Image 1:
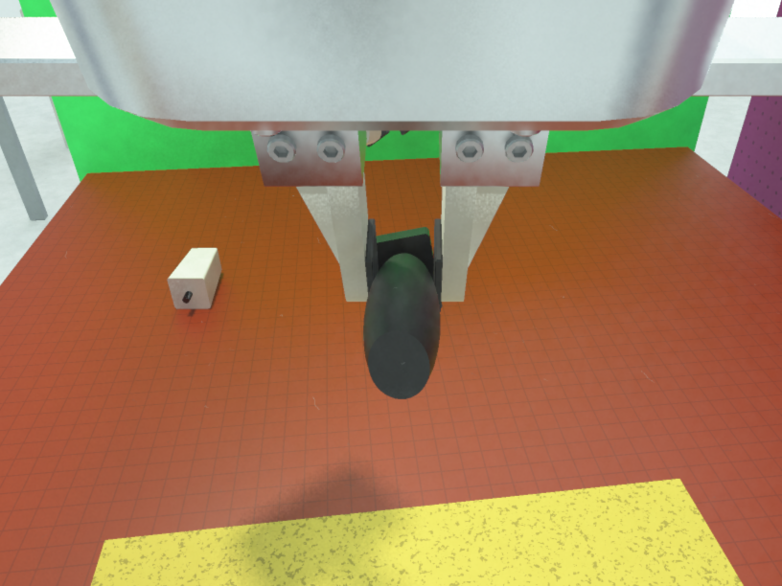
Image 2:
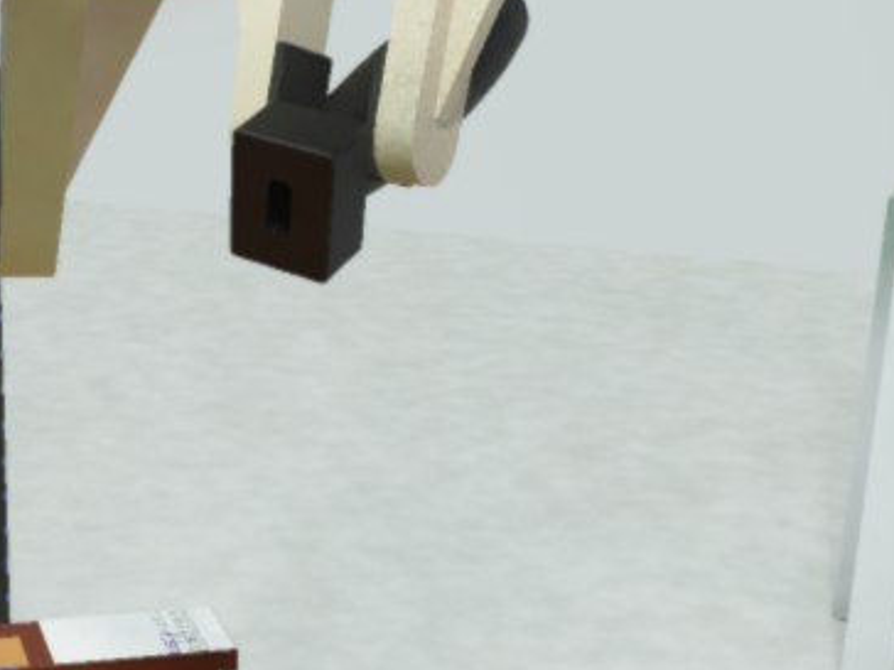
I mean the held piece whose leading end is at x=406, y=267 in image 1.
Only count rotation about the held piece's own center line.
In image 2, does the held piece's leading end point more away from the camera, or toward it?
toward
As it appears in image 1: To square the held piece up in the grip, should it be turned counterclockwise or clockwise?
clockwise
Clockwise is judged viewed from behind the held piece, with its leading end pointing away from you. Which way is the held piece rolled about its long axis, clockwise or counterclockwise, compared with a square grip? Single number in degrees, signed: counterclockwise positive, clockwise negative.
11
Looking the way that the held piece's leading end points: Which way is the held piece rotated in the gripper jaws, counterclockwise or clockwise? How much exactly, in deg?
11° counterclockwise
